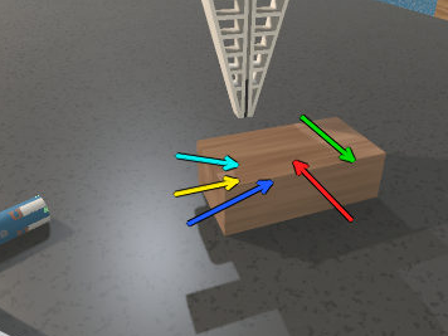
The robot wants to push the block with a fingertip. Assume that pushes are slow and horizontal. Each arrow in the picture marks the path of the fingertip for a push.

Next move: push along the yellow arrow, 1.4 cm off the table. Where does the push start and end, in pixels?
From (175, 194) to (236, 181)

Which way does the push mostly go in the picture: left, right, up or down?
right

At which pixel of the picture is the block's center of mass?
(287, 168)

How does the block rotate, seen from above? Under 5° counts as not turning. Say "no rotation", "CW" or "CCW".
no rotation
